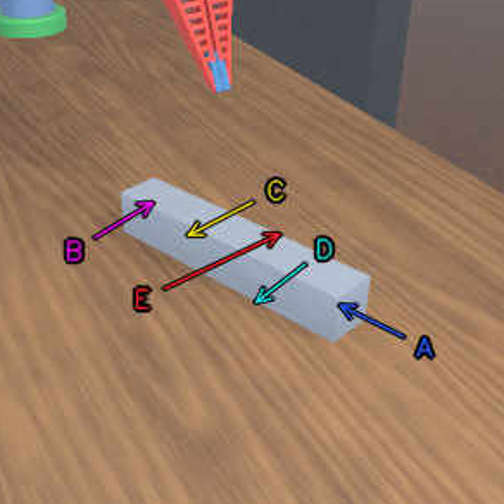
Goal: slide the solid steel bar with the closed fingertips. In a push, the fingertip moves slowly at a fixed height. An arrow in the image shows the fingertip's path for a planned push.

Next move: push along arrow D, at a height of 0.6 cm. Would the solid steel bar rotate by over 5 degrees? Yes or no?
Yes
